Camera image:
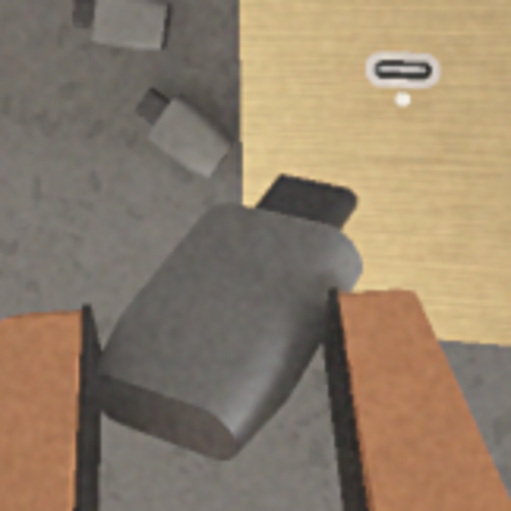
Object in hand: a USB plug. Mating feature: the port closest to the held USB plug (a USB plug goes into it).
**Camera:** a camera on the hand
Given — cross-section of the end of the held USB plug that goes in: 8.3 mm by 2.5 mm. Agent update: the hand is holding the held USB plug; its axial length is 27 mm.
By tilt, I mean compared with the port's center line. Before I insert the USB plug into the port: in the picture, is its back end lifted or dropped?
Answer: Dropped

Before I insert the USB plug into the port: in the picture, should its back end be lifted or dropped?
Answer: Lifted

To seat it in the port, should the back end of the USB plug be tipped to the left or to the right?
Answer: right

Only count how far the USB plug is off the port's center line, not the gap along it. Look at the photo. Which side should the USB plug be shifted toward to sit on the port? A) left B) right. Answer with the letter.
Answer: B

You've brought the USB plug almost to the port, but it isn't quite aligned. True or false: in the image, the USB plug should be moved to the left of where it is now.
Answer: False

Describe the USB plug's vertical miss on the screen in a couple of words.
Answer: Too far down

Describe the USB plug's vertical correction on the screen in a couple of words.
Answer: Move it up
